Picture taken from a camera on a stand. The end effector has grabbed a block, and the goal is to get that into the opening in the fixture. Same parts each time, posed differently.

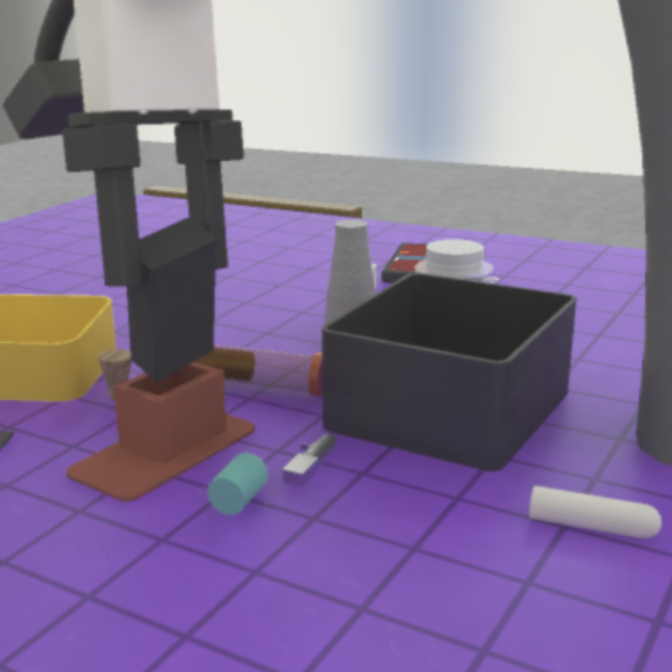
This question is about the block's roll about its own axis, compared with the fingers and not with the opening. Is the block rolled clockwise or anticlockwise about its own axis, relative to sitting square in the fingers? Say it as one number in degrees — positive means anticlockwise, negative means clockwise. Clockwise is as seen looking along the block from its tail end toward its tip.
-3
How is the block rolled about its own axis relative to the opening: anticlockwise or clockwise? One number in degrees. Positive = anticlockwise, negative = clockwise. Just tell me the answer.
-10
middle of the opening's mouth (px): [169, 378]
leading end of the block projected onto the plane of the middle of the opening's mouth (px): [174, 378]

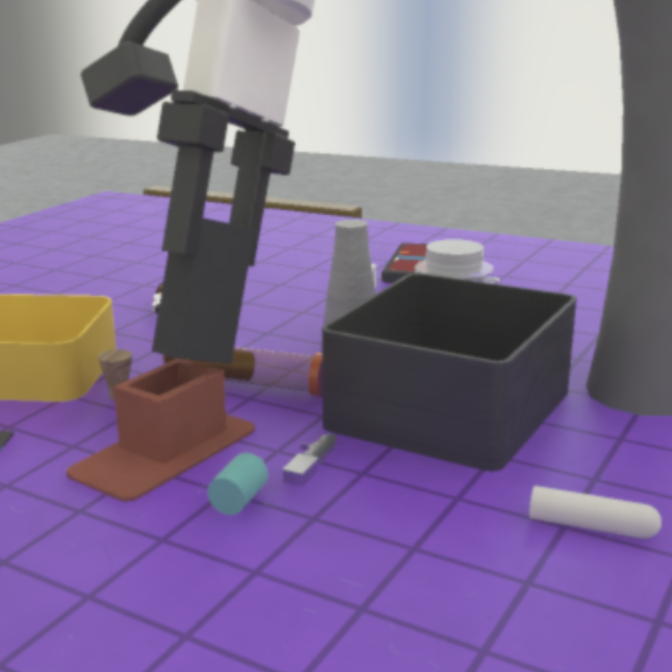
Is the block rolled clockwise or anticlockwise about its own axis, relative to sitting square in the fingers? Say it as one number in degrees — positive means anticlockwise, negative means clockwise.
-15
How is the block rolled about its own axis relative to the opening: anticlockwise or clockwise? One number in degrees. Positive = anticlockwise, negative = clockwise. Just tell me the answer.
-10
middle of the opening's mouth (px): [169, 378]
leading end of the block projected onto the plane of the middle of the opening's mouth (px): [192, 370]

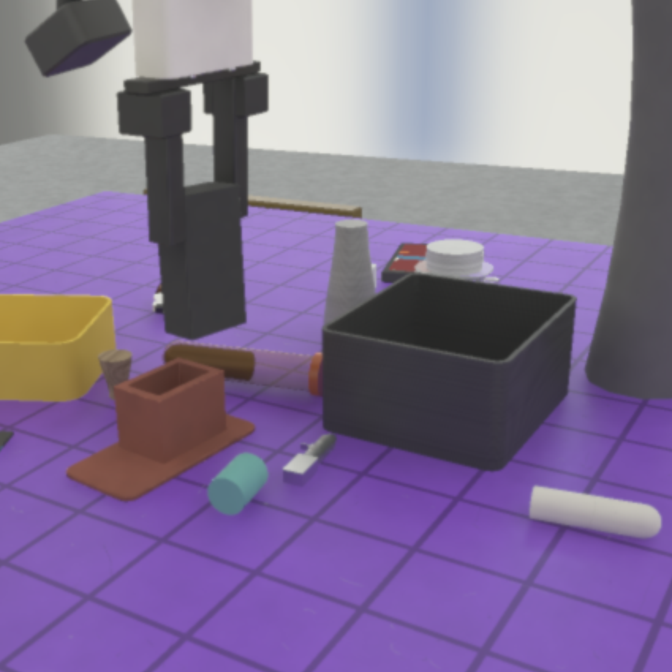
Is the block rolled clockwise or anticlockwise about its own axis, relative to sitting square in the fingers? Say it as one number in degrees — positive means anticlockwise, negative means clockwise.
-13
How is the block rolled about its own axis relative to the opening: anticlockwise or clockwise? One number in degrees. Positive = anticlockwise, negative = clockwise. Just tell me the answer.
-7
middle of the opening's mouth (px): [169, 378]
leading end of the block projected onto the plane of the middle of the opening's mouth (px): [208, 371]

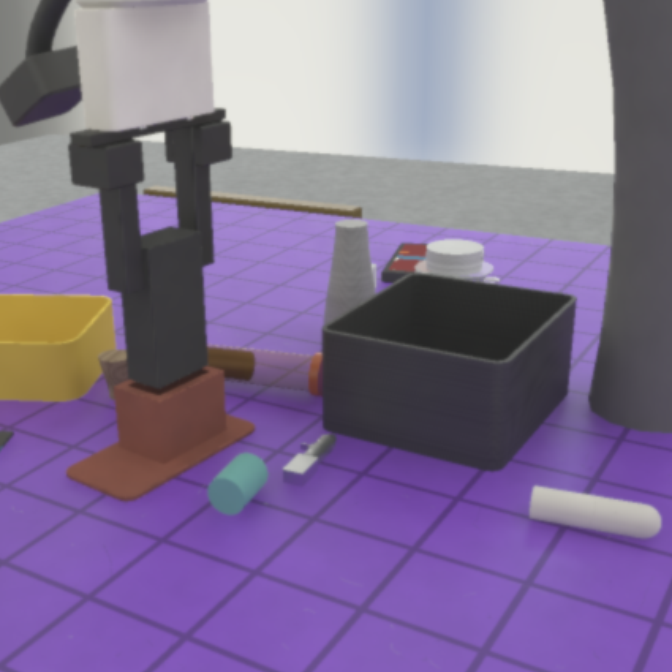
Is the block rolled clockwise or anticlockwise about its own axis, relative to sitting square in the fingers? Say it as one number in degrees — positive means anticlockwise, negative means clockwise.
0
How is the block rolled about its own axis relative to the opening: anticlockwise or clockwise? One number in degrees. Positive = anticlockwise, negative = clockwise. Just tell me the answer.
0
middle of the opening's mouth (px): [169, 378]
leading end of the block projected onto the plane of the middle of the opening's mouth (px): [169, 378]

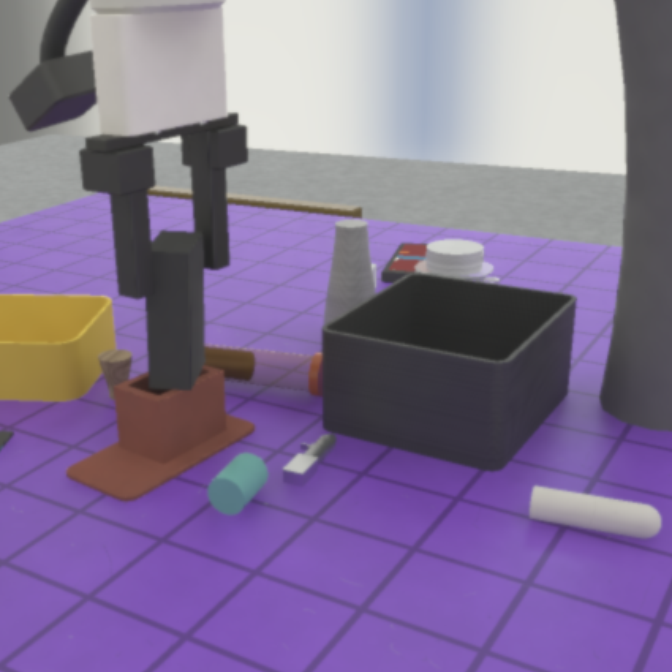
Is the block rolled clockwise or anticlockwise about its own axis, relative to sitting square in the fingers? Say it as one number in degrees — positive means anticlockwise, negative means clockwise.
+31
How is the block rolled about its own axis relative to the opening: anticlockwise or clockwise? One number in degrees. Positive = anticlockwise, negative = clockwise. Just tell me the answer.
+31
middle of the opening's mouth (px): [169, 378]
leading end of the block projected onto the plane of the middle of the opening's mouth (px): [177, 376]

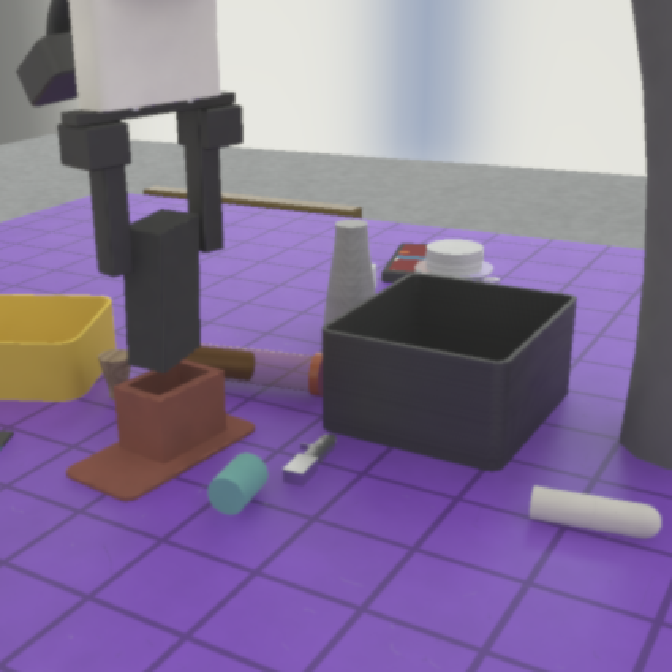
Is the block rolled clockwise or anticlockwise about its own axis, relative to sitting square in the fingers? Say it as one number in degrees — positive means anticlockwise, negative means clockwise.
+23
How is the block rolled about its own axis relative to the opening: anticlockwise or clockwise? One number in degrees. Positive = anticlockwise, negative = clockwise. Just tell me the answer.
+13
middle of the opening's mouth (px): [169, 378]
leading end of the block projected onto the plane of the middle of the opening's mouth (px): [166, 376]

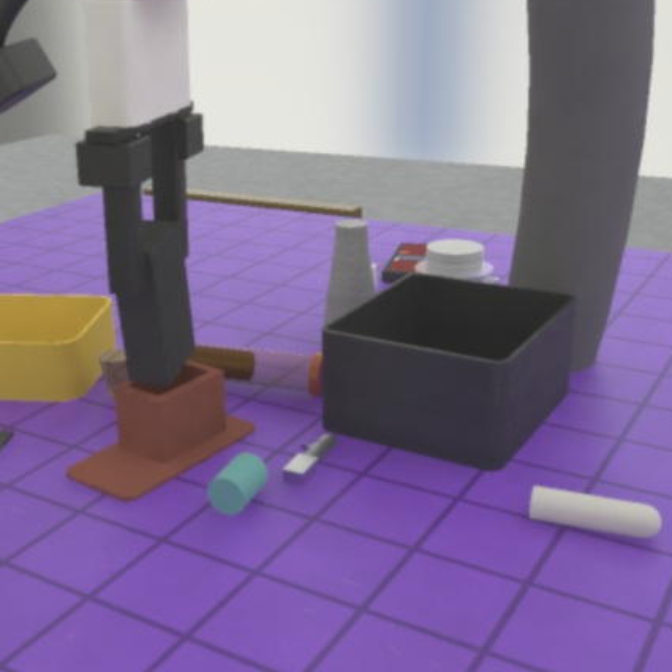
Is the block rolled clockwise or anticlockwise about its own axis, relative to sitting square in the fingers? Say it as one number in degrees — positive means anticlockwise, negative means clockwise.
0
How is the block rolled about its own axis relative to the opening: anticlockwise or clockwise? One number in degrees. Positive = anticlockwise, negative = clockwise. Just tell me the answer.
+21
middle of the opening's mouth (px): [169, 378]
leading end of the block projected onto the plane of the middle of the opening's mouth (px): [164, 379]

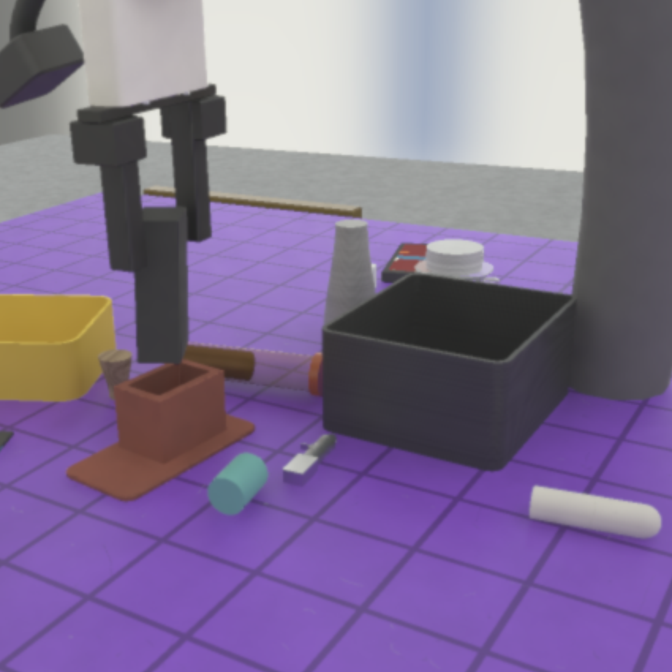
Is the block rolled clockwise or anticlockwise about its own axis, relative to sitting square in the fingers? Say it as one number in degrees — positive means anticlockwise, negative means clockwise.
+29
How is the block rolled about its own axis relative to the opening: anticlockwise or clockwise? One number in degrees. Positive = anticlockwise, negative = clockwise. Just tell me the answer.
+36
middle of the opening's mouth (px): [169, 378]
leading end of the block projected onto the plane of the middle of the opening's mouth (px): [165, 376]
